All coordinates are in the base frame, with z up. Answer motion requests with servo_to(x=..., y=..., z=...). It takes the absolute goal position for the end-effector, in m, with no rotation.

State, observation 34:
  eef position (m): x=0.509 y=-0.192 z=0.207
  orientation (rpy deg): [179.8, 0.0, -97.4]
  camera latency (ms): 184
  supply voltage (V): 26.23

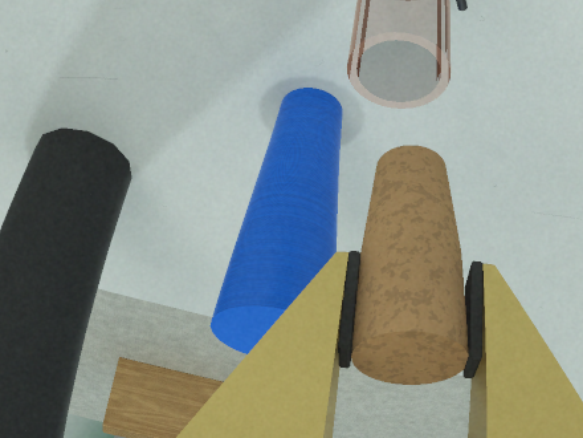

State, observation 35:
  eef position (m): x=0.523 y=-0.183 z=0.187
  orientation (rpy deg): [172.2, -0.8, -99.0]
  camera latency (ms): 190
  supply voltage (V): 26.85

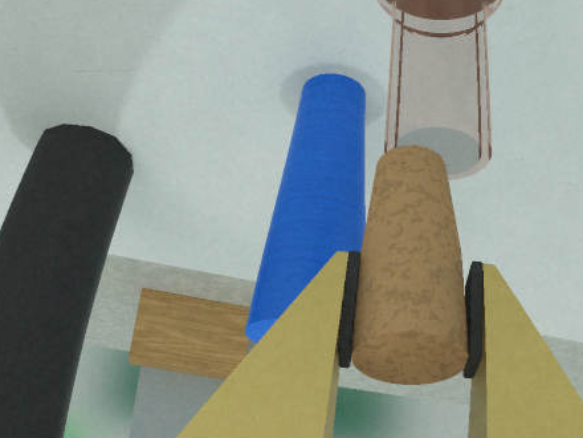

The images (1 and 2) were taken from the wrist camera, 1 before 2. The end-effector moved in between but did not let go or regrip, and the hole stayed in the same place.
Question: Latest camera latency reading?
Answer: 190 ms
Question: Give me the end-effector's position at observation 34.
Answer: x=0.509 y=-0.192 z=0.207
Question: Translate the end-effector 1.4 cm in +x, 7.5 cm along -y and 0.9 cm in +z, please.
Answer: servo_to(x=0.537, y=-0.258, z=0.196)
